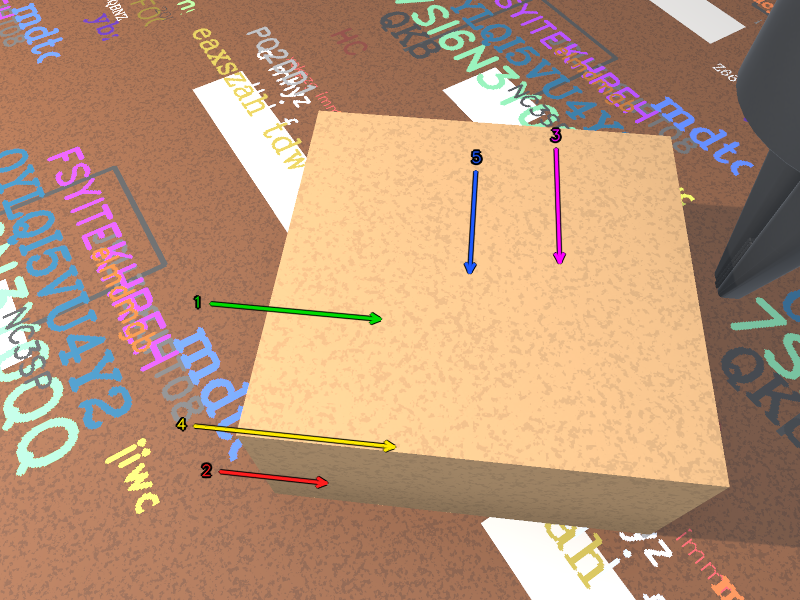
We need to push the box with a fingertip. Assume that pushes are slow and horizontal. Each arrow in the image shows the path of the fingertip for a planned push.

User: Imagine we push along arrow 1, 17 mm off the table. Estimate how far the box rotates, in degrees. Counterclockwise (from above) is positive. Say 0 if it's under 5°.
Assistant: 0
